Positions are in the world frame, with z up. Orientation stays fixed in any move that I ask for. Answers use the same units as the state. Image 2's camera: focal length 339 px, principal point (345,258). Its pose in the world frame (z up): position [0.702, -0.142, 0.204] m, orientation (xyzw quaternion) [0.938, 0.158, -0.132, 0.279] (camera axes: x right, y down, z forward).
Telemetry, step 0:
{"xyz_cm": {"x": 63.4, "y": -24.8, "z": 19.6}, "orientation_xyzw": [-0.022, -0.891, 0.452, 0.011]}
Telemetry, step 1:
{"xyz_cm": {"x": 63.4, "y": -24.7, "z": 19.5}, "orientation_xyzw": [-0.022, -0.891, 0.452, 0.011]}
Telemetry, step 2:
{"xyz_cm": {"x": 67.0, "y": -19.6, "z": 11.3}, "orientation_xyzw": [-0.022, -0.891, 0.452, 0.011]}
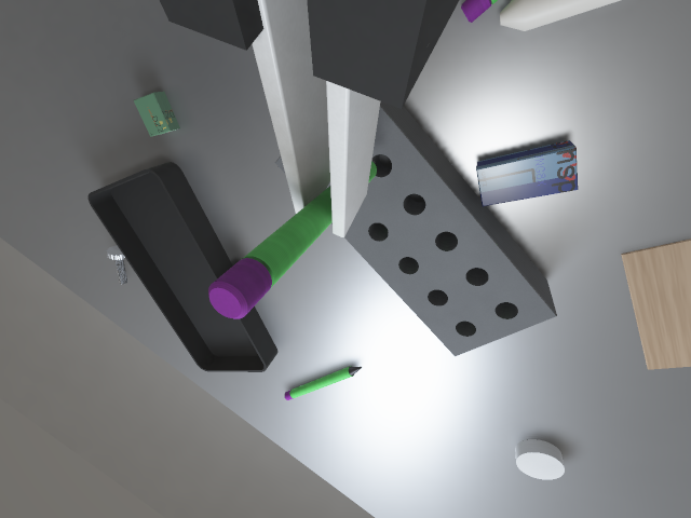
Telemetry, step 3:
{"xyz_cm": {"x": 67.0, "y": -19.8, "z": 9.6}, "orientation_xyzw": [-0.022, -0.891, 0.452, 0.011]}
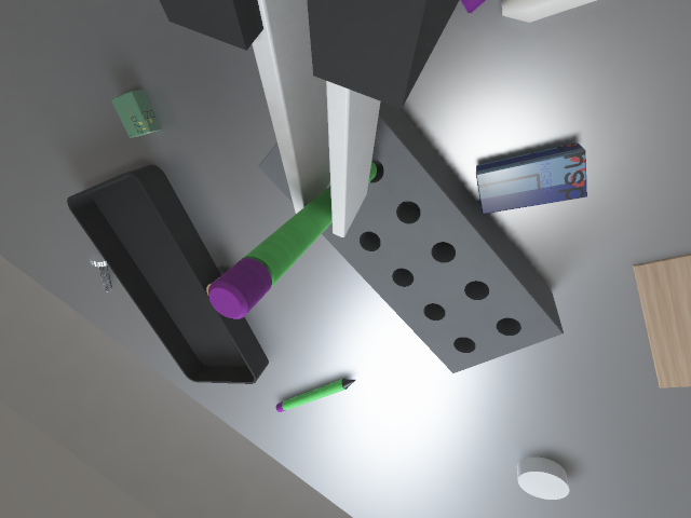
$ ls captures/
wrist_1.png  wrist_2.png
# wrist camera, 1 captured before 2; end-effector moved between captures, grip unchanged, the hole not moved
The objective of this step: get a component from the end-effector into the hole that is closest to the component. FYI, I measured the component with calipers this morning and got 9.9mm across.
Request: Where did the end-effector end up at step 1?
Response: {"x": 63.4, "y": -24.7, "z": 19.5}

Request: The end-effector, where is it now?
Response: {"x": 67.0, "y": -19.8, "z": 9.6}

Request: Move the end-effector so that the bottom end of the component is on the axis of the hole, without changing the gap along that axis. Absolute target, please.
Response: {"x": 67.0, "y": -20.3, "z": 9.6}
